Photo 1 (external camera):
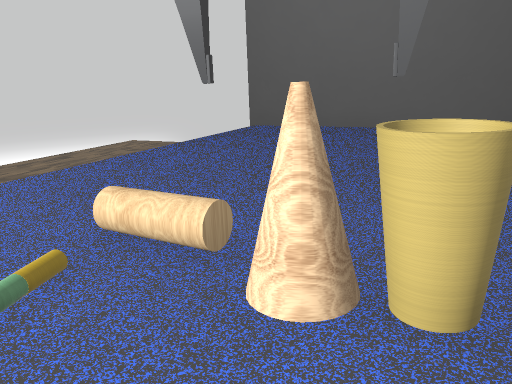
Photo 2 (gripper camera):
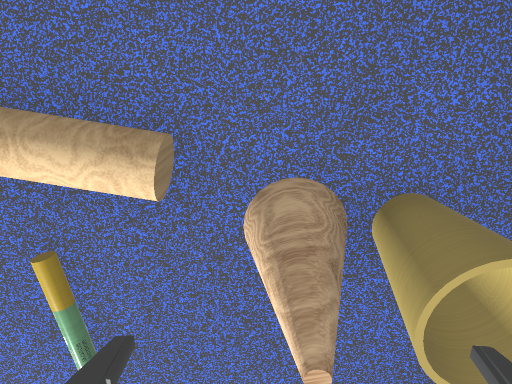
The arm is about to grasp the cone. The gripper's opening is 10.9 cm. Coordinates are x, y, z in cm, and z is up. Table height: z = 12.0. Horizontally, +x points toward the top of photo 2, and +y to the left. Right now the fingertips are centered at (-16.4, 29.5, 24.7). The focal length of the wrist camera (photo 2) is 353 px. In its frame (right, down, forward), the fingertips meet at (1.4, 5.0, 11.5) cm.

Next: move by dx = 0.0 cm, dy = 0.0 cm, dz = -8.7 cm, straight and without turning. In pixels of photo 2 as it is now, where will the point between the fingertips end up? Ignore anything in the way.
(288, 231)

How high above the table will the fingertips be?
4.0 cm

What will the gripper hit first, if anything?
The cup
